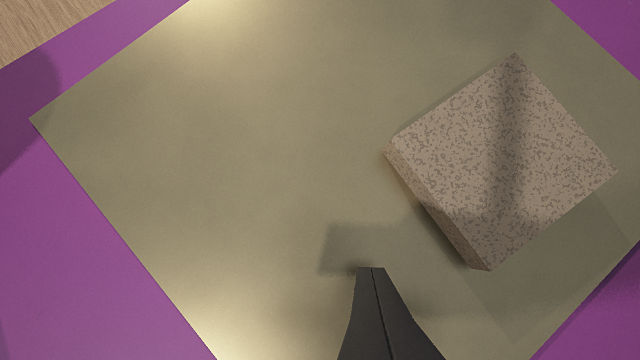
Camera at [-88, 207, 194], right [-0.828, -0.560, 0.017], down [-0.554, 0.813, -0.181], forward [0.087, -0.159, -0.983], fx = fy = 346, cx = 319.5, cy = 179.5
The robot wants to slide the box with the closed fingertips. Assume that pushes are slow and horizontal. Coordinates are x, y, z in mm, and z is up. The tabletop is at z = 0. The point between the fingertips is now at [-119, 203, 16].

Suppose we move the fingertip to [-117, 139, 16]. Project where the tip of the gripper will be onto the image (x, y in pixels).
[432, 166]

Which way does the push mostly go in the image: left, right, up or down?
up

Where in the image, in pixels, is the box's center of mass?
[493, 160]

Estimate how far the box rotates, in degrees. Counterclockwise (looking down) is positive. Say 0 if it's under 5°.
-12
